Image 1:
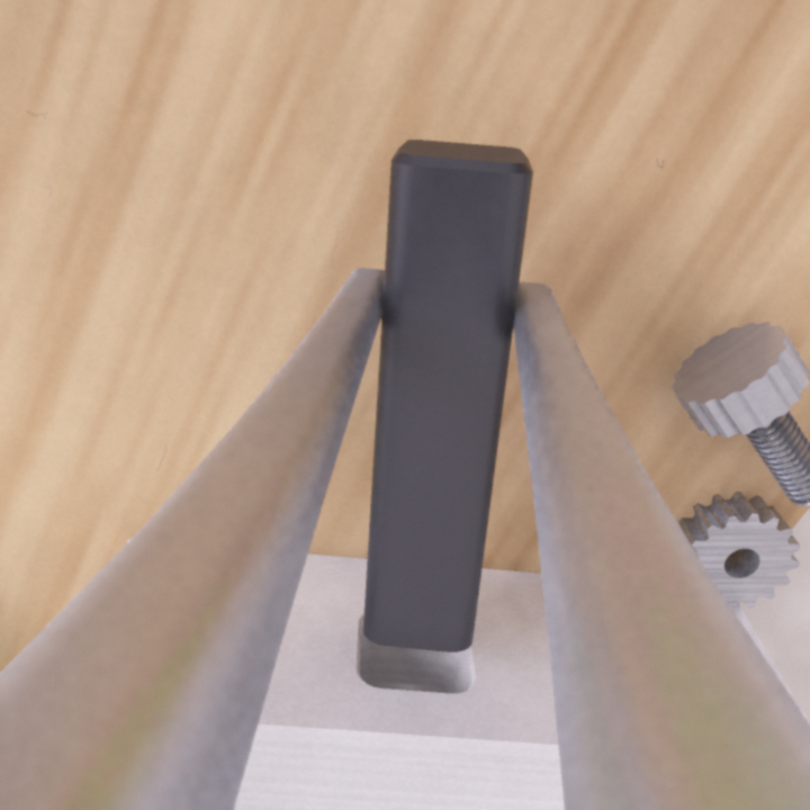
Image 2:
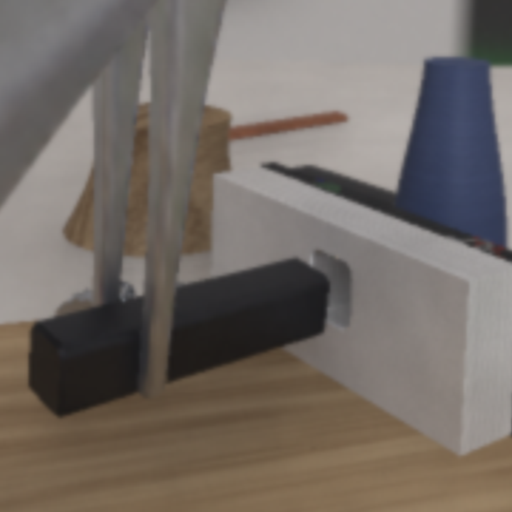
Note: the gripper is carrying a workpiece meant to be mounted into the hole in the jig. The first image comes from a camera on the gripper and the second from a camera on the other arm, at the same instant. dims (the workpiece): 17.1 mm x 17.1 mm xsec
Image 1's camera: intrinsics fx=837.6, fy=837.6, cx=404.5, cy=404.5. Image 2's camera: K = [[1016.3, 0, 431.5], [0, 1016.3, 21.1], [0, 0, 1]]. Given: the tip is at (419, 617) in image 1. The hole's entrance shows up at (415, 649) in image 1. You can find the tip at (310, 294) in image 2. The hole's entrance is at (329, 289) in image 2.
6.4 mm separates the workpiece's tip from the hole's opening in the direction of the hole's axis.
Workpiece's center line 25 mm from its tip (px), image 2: (230, 317)
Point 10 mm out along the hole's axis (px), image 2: (299, 297)
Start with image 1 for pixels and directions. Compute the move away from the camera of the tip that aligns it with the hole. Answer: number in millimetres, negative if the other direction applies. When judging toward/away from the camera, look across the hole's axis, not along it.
0
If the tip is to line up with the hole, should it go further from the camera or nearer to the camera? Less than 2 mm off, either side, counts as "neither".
neither
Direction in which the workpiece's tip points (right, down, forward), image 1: [-0.07, 0.91, 0.41]
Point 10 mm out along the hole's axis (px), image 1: (422, 599)
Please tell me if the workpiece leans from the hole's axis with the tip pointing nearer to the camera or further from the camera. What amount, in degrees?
0°
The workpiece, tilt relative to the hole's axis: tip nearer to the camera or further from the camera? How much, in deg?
0°
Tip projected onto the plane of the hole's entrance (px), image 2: (329, 289)
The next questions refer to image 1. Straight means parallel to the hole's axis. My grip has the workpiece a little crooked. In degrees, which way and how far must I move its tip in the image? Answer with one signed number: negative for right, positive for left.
3°
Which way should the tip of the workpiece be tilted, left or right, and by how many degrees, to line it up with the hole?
Left, 3 degrees
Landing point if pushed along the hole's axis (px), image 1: (414, 648)
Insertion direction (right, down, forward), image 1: [-0.11, 0.90, 0.41]
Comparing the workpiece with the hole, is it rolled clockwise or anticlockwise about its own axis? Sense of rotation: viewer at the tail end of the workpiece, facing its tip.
Clockwise
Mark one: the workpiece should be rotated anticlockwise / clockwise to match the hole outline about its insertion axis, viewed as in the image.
anticlockwise
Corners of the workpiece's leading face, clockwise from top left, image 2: (296, 258), (330, 278), (325, 332), (291, 309)
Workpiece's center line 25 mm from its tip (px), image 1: (432, 482)
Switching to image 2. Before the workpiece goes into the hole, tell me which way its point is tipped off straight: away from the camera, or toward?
Away
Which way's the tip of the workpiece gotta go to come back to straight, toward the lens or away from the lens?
Toward
